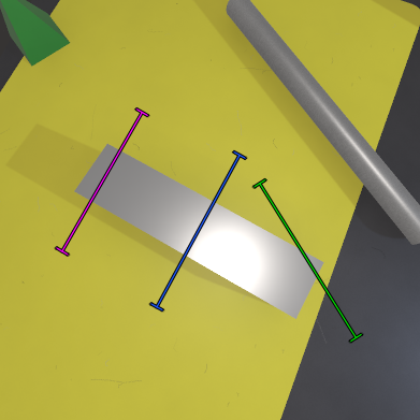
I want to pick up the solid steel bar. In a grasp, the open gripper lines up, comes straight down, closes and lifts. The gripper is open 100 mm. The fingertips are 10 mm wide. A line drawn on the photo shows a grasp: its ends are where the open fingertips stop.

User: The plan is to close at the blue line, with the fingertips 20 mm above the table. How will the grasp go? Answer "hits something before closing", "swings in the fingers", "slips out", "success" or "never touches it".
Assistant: success
